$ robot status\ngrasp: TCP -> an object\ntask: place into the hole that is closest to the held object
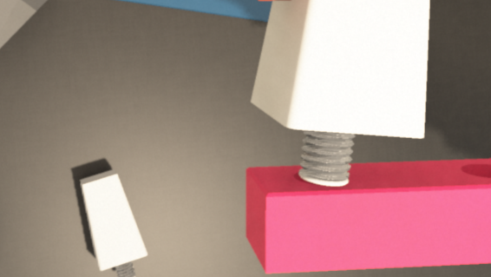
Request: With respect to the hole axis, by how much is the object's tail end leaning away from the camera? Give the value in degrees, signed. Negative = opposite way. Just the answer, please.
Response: +2
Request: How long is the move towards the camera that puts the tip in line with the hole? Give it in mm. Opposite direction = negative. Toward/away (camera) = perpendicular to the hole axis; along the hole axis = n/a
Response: -7.2
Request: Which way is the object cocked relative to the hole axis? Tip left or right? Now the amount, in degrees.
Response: 6° left
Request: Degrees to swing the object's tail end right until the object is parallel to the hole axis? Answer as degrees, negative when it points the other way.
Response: -6
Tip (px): (323, 178)
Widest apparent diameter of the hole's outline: 55 px
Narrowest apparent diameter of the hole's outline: 15 px
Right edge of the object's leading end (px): (347, 182)
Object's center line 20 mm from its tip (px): (336, 79)
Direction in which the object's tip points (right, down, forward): [-0.10, 0.99, 0.13]
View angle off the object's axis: 76°
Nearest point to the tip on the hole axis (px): (321, 169)
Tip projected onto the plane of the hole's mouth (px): (323, 187)
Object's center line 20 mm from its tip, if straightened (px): (324, 78)
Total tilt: 7°
